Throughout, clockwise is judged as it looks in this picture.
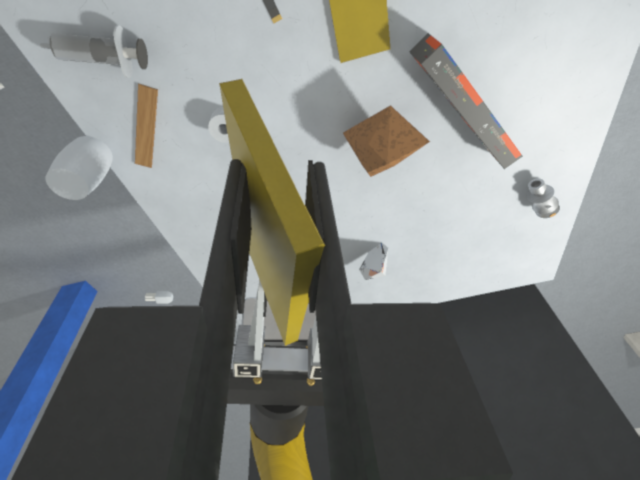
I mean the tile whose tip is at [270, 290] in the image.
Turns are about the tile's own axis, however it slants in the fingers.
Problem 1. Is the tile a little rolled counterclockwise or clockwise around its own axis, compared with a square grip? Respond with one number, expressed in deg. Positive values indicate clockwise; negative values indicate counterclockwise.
-21
